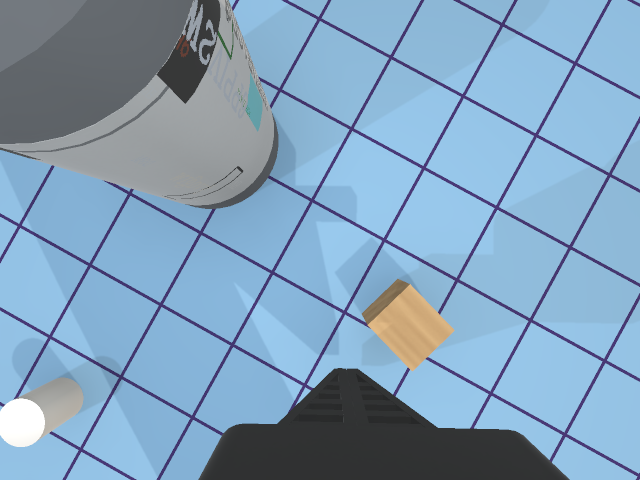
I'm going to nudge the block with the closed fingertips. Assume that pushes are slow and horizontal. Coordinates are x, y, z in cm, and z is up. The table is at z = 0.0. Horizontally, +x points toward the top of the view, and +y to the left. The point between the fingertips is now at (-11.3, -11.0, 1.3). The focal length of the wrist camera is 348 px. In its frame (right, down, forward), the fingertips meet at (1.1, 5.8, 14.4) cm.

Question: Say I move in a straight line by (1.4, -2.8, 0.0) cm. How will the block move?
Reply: It slides, and turns counterclockwise by about 45° (seen from above).

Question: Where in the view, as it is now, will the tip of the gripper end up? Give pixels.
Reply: (414, 346)

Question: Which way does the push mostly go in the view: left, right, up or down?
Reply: right

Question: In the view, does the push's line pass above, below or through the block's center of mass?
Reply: Below it
